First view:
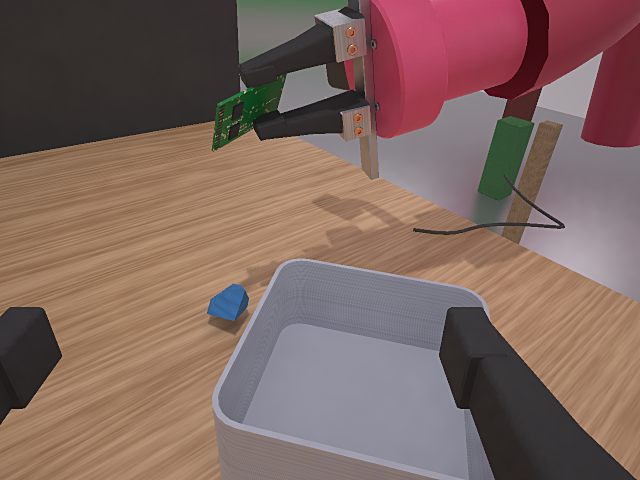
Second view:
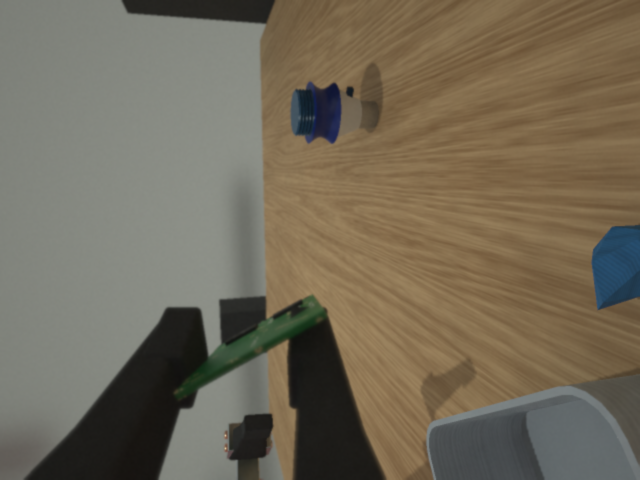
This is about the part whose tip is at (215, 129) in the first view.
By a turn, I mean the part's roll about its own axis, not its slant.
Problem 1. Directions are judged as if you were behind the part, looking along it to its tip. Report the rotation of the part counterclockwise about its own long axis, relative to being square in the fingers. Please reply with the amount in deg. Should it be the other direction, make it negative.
28.5
